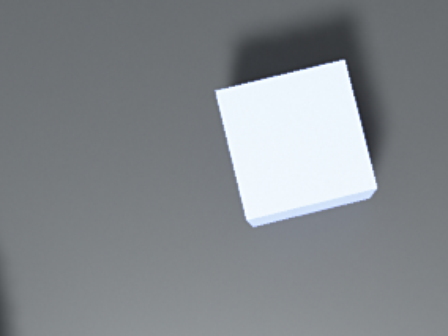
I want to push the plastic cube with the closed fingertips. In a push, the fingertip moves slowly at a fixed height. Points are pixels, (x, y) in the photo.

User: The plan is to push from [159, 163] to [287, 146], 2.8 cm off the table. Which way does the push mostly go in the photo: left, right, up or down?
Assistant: right

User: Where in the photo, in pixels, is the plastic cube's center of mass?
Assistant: [296, 147]

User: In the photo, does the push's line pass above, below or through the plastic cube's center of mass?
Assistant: Through it

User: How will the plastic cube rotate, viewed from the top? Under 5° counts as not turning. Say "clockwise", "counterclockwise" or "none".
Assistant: none
